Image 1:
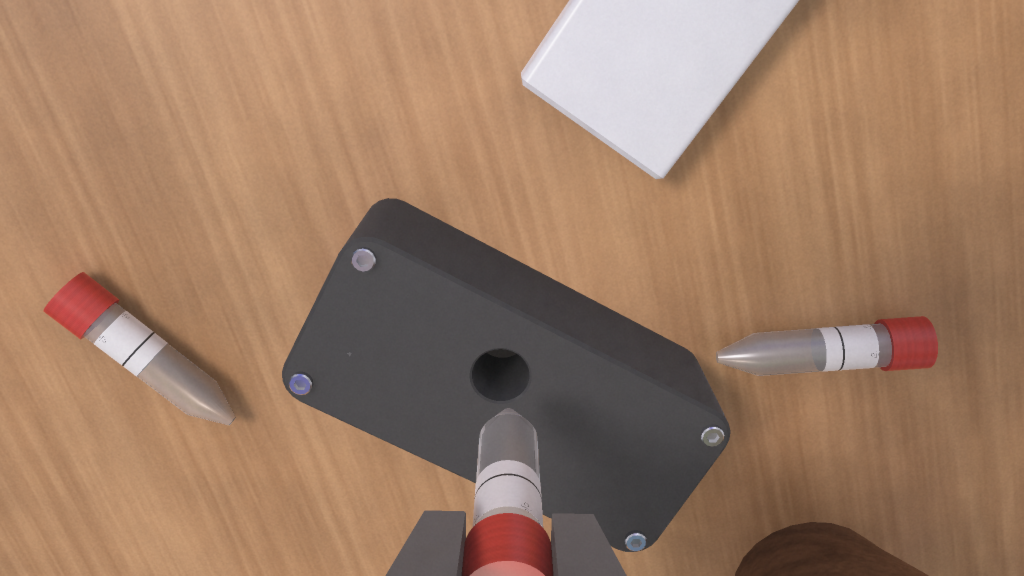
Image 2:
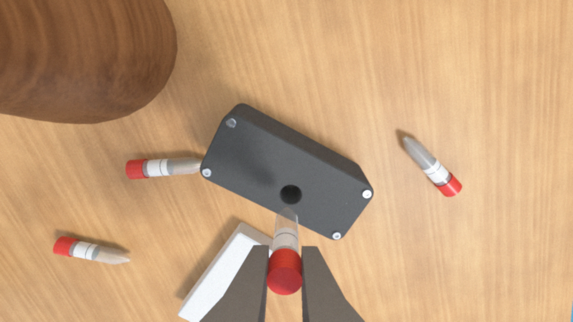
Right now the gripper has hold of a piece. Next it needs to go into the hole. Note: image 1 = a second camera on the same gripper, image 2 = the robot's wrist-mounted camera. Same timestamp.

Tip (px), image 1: (508, 414)
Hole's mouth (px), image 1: (500, 376)
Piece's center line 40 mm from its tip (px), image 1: (507, 533)
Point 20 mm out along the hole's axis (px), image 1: (498, 419)
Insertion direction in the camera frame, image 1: [0.01, -0.34, 0.94]
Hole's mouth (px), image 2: (290, 194)
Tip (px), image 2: (287, 209)
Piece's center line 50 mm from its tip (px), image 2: (284, 271)
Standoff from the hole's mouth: 17.6 mm
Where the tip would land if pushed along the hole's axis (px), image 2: (287, 194)
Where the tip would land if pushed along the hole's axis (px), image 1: (509, 376)

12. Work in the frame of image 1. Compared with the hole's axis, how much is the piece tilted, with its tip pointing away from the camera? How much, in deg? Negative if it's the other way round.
0
